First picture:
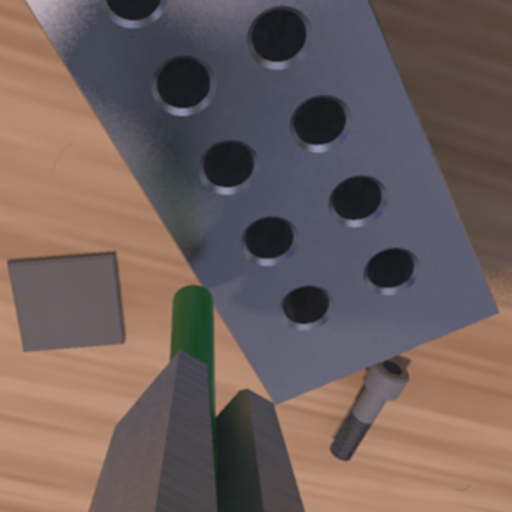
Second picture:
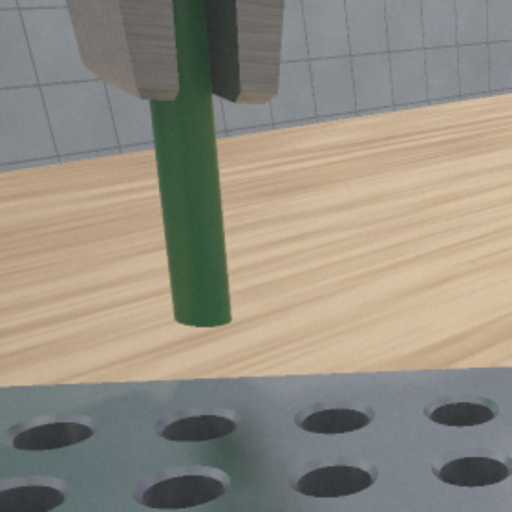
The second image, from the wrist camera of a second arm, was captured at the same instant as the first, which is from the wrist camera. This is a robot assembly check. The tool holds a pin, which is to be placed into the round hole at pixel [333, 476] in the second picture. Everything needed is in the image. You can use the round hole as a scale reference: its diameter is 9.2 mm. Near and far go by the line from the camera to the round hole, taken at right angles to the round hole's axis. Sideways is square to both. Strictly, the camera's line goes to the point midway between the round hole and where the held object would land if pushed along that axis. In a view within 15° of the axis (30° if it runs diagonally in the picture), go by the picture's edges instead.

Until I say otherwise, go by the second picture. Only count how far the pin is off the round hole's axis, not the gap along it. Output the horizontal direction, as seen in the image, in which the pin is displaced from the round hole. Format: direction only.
left
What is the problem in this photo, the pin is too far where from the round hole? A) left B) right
A
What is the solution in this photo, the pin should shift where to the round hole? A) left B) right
B
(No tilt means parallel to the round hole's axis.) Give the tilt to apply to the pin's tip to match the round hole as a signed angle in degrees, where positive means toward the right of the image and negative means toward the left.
+5°
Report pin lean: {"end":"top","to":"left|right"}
{"end":"top","to":"right"}
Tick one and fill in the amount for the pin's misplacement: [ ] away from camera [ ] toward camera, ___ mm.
Away from camera, 36.1 mm
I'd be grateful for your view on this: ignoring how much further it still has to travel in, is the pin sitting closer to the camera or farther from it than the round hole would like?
farther
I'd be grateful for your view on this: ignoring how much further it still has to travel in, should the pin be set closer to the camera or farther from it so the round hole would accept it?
closer
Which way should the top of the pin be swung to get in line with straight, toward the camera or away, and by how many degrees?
Toward the camera, 2°
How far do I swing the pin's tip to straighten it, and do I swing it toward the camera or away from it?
2°, away from the camera
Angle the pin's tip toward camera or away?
away
